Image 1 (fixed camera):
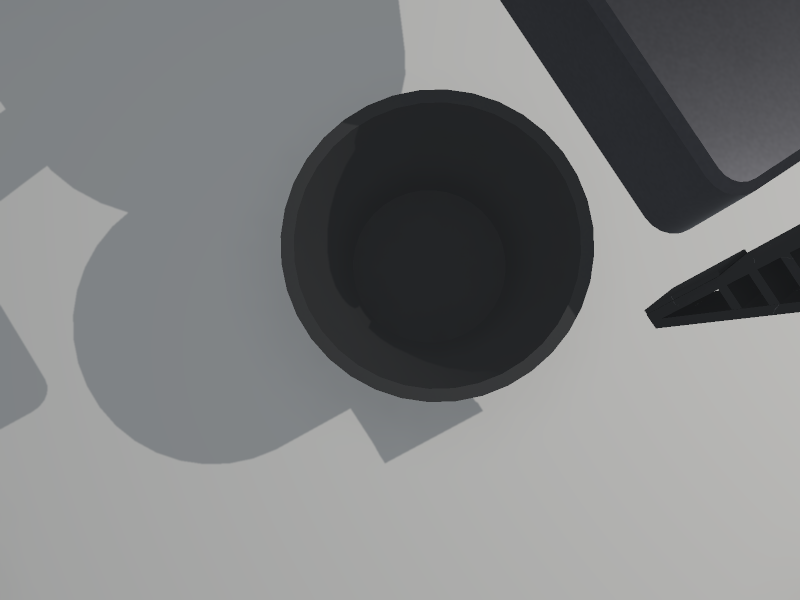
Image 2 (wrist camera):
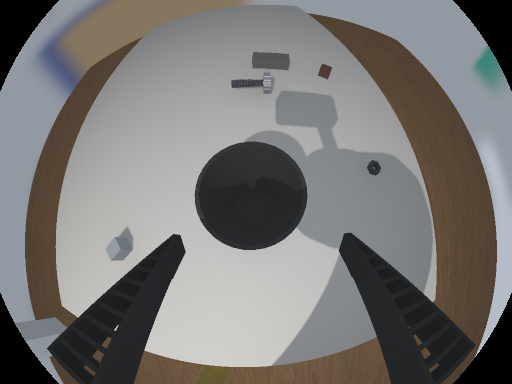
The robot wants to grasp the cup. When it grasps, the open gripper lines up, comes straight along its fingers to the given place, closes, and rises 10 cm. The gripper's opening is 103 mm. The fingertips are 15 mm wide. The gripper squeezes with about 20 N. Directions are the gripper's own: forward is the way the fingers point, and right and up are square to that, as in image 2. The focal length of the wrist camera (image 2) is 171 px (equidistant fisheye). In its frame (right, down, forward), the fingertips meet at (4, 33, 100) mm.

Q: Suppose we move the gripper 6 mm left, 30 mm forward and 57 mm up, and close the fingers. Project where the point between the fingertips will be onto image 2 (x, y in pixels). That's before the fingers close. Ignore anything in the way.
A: (252, 143)

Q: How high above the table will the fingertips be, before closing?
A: 110 mm

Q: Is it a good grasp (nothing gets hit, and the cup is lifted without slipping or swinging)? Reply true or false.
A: false
